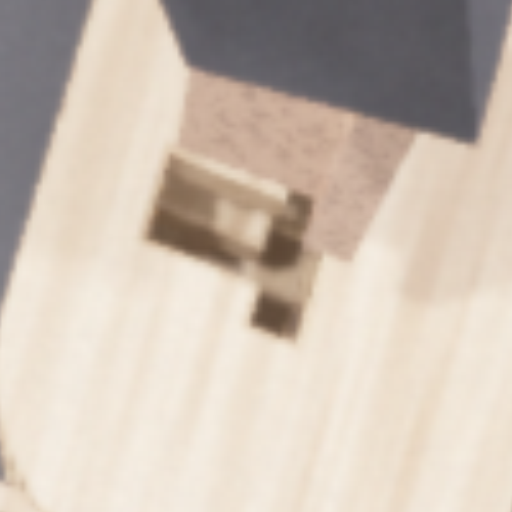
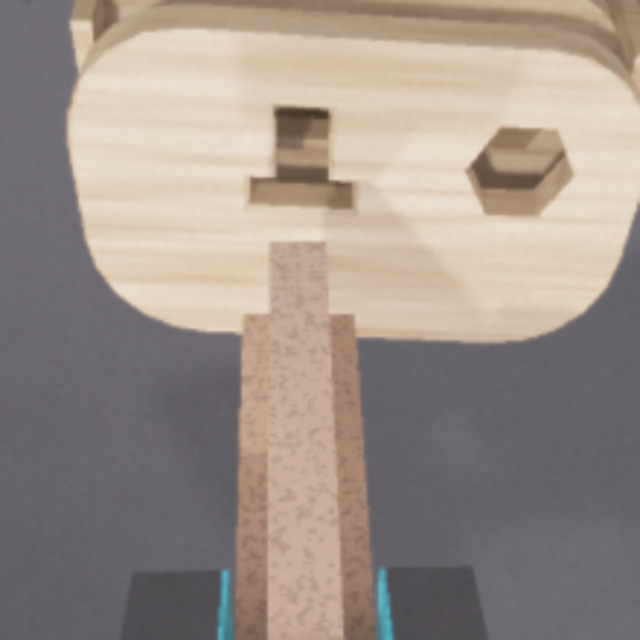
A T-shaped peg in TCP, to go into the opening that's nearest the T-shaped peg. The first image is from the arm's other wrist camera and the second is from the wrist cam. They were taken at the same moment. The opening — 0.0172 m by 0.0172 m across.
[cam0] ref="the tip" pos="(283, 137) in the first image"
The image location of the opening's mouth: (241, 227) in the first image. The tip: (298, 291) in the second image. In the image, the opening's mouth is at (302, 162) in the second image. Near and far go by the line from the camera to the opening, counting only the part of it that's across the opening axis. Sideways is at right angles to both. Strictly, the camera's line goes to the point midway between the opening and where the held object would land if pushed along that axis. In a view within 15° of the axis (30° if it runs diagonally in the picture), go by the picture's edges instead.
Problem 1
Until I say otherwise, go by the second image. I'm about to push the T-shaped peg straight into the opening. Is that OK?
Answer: Yes. It's lined up and straight, so push it straight in.
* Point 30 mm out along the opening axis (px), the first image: (279, 133)
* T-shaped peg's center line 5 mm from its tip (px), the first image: (289, 116)
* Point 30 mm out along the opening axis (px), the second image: (300, 287)
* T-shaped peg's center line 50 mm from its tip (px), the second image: (304, 566)
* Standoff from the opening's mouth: 30.3 mm
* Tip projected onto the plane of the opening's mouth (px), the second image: (300, 164)
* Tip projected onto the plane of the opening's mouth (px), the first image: (243, 231)
